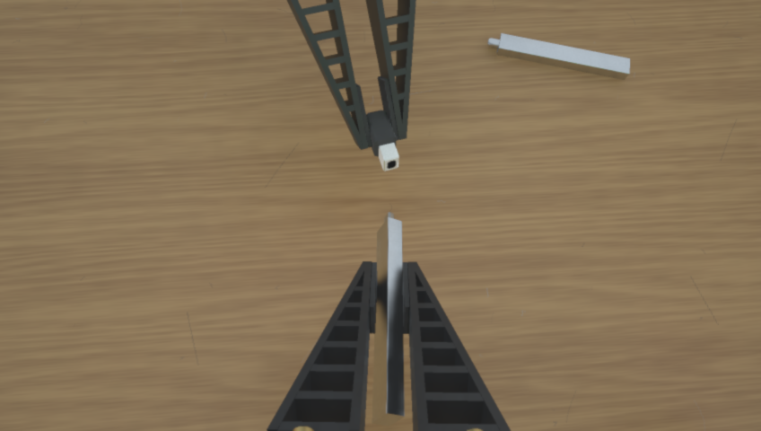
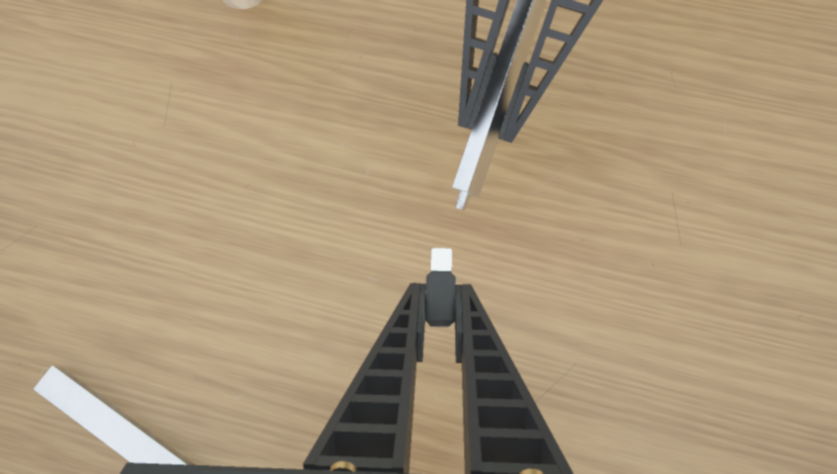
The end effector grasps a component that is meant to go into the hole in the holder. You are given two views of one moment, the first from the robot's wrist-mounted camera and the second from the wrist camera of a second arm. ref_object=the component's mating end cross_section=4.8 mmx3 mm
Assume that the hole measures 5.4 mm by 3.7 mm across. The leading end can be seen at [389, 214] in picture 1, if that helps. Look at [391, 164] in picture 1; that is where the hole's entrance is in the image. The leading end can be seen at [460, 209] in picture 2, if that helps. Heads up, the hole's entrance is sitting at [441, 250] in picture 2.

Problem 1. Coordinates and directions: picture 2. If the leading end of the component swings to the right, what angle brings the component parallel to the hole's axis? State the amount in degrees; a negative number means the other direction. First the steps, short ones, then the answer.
Leading end at [460, 209]
50 mm back along its center line: [508, 69]
If it were straight, that would be at [463, 75]
The difference has a component of 43.0 px to the right
At about 2.86 px/mm, that's 43.0 / 2.86 = 15.0 mm
Its tail end leans asin(15.0 / 50) = 17° that way, so its leading end points to the left
=> 17

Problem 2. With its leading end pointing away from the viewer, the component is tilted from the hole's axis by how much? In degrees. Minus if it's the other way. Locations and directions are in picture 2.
13

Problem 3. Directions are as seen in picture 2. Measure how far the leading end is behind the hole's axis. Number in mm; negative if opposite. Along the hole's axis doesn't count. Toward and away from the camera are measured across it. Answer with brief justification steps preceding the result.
Picture 2: leading end at [460, 209], hole at [441, 250]
Picture 1: leading end at [389, 214], hole at [391, 164]
Let g be the gap along the axis, d the offset away from picture 2's camera, and s the offset to the right in picture 2
s ≈ 5.6 mm
In picture 2 it looks 14.4 mm out along the axis: 0.98 g - 0.19 d = 14.4
In picture 1 it looks 18.0 mm out along the axis: 0.86 g + 0.5 d - 0.12 s = 18.0
Solving: g = 16.4 mm, d = 9.1 mm
=> 9.1
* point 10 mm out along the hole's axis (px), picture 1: [399, 185]
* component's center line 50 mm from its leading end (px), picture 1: [388, 333]
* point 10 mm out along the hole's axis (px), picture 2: [442, 220]
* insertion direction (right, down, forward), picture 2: [-0.04, 0.98, -0.21]
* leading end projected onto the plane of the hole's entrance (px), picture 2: [458, 256]
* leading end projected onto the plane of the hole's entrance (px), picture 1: [377, 180]
